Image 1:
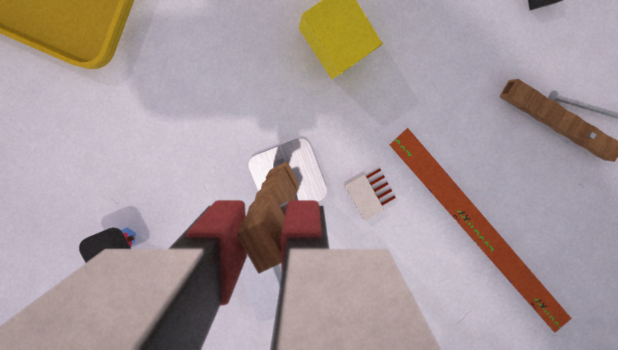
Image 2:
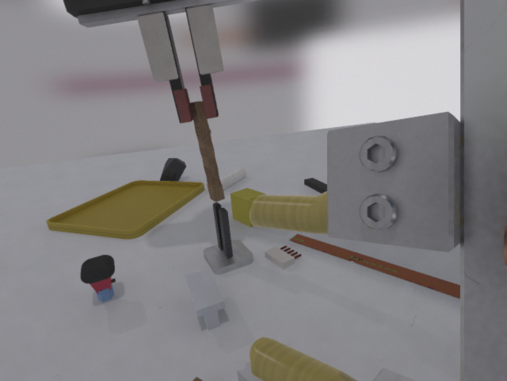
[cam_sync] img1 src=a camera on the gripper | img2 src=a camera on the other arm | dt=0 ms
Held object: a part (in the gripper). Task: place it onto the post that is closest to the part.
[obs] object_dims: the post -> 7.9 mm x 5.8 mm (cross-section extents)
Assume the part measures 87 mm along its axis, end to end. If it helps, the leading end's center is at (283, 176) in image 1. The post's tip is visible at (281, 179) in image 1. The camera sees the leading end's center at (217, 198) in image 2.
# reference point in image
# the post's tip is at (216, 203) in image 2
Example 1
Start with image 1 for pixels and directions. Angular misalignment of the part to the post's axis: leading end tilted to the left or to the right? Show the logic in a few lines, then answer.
Leading end at (283, 176)
50 mm back along its center line: (274, 206)
If it were straight, that would be at (286, 201)
The difference has a component of 11.9 px to the left
At about 2.94 px/mm, that's 11.9 / 2.94 = 4.0 mm
Its tail end leans asin(4.0 / 50) = 5° that way, so its leading end points to the right
Answer: right

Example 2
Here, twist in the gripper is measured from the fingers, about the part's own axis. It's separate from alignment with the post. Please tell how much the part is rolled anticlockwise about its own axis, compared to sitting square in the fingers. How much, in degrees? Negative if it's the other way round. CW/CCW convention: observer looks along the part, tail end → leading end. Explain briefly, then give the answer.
Across its leading end, its midline runs from (277, 165) to (289, 187)
Square in the fingers, that would run from (283, 164) to (284, 189)
So it's rolled about 27° anticlockwise
Answer: 27

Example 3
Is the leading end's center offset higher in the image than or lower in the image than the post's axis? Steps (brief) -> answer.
Leading end at (283, 176), post at (281, 179)
Gap along the axis ≈ 3.5 mm
Pushed straight on, it lands at (283, 175)
Its miss has a component of 3.8 px toward the top of the picture
Scale that way ≈ 2.06 px/mm
Offset = 3.8 / 2.06 = 1.8 mm
Answer: higher

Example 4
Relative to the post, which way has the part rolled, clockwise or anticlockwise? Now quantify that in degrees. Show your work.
Across its leading end, its midline runs from (277, 165) to (289, 187)
Matched to the post, that would run from (279, 165) to (288, 188)
So it's rolled about 6° anticlockwise
Answer: 6° anticlockwise

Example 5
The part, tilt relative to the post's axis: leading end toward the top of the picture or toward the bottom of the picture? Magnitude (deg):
2° up

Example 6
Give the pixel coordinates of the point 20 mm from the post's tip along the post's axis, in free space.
(281, 187)

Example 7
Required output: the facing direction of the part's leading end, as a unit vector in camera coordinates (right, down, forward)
[0.00, -0.20, 0.98]

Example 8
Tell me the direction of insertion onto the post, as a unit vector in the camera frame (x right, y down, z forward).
[-0.08, -0.16, 0.98]

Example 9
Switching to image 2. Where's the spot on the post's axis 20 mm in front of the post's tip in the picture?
(214, 182)

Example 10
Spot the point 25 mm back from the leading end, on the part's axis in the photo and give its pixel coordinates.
(212, 173)

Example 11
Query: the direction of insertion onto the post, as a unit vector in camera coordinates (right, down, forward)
[0.08, 0.94, 0.33]

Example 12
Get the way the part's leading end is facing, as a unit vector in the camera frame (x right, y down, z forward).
[0.15, 0.92, 0.37]

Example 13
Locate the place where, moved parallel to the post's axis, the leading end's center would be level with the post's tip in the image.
(218, 202)

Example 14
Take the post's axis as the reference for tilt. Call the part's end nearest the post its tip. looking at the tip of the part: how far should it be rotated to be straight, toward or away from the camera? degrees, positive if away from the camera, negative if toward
-2°

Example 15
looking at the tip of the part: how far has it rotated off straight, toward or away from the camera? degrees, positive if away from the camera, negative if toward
+2°
